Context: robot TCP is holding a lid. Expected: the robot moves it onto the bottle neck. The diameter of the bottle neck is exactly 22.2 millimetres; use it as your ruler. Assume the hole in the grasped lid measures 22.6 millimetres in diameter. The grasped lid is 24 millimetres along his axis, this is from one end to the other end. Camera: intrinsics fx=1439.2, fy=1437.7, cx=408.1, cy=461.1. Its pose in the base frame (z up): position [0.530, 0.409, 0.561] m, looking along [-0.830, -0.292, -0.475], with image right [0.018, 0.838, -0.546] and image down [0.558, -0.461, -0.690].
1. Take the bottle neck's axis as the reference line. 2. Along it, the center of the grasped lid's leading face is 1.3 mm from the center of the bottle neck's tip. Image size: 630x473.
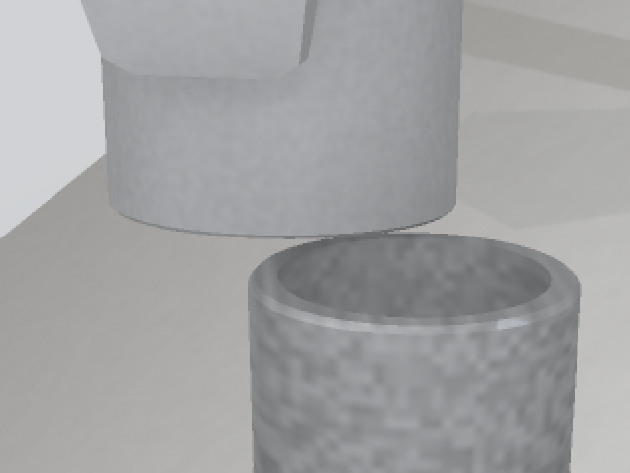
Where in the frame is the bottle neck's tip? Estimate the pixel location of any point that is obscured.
[414, 274]
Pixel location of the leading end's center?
[283, 202]
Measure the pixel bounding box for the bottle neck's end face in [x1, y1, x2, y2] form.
[255, 232, 574, 325]
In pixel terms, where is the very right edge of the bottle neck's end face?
[573, 274]
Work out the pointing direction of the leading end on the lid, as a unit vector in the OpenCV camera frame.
[-0.02, 0.93, 0.36]
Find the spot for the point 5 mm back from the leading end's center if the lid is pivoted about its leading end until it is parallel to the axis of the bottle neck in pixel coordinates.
[282, 135]
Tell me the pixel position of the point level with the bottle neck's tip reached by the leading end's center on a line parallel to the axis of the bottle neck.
[284, 219]
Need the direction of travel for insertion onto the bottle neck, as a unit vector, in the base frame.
[0.17, -0.55, -0.82]
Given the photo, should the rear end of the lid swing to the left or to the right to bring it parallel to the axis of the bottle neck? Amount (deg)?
Left, 1 degree
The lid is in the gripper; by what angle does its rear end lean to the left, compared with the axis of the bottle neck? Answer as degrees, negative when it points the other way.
-1
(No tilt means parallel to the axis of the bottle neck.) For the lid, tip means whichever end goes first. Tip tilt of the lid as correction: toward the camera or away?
As correction, the tip should be tilted 3° away from the camera.
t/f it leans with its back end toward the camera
false
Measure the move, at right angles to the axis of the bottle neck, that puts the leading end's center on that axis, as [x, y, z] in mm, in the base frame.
[14.0, 9.2, -3.3]
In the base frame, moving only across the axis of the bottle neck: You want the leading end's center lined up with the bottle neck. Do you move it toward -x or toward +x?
+x
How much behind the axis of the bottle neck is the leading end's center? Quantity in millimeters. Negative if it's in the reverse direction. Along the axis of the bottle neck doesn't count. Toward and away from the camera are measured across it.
+14.4
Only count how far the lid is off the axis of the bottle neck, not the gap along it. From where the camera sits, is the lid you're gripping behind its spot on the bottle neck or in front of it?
Behind
